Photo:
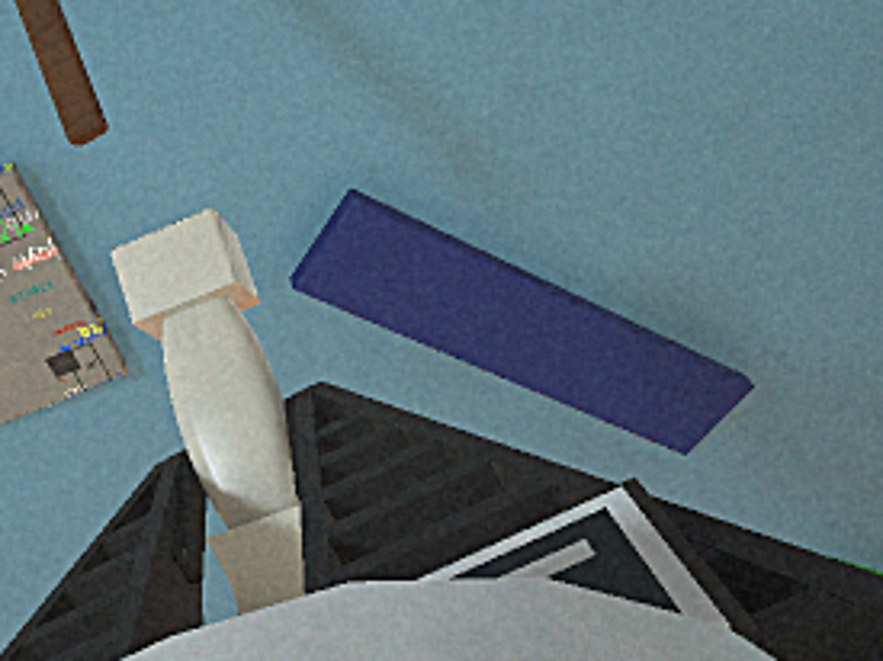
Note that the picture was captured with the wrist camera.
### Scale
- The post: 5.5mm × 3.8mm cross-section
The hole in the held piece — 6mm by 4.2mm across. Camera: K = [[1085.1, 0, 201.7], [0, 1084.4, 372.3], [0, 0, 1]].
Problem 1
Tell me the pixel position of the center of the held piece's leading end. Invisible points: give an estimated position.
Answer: (174, 242)
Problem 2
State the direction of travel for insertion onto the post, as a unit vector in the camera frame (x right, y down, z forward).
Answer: [-0.35, -0.90, 0.26]
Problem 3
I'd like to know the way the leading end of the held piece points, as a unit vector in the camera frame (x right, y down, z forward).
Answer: [-0.30, -0.92, 0.24]
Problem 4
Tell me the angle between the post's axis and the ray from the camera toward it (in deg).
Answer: 61.5 degrees
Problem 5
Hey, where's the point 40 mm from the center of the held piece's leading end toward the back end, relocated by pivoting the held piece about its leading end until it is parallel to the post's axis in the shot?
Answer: (295, 542)
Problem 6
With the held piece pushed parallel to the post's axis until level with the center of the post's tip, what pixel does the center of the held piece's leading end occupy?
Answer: (120, 105)
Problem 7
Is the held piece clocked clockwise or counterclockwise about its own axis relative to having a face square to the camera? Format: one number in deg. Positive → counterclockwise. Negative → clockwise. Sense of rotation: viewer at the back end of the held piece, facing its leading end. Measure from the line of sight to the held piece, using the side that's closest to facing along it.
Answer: 11.7
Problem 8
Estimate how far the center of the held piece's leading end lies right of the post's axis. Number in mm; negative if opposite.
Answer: 5.3
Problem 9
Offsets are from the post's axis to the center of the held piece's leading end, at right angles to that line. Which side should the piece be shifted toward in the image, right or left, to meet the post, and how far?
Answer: Left, 5.3 mm
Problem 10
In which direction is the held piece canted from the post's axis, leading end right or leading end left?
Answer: Right
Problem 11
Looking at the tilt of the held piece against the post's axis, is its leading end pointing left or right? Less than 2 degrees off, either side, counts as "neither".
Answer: Right
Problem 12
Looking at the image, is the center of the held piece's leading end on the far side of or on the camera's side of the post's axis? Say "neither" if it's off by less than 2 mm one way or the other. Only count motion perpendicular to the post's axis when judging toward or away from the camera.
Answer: Camera's side
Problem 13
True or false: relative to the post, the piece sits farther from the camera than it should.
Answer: False
